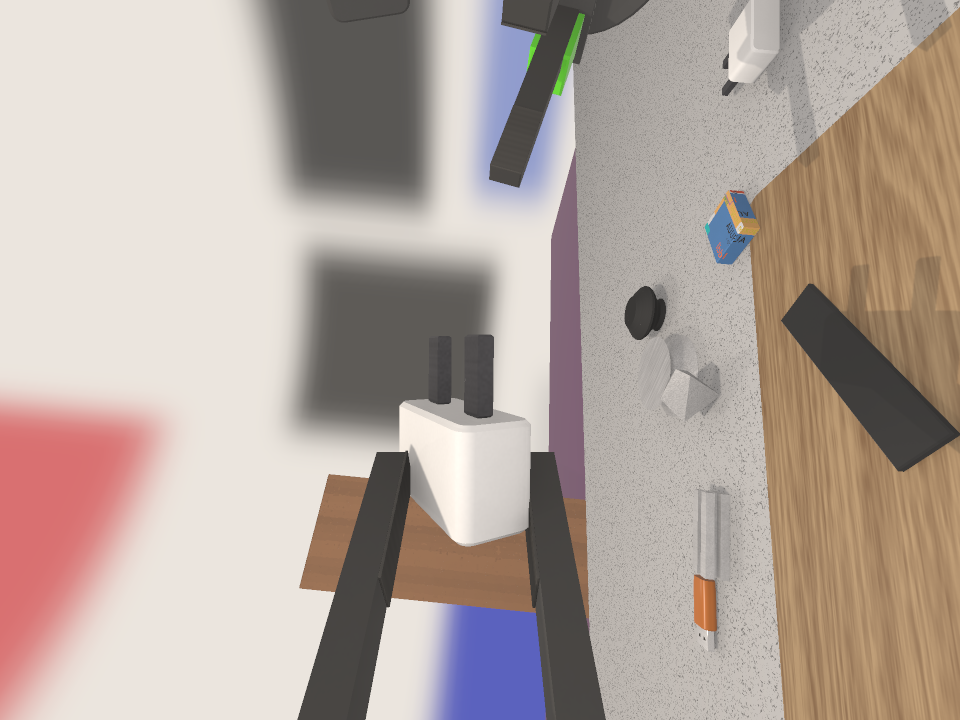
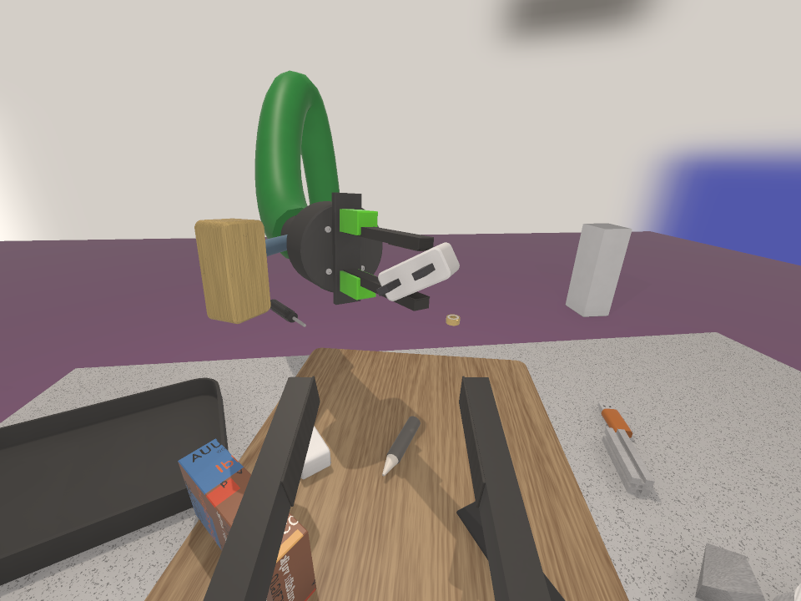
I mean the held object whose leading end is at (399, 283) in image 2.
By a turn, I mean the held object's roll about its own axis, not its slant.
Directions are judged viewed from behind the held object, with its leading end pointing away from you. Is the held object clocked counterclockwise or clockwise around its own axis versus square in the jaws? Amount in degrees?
Clockwise, 30 deg
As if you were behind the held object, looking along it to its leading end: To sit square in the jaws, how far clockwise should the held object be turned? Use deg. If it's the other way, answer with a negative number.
-30
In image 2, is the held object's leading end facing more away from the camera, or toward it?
Toward
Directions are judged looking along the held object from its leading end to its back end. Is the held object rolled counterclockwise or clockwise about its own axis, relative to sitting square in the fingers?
Counterclockwise
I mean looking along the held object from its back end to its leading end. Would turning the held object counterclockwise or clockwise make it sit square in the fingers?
Counterclockwise
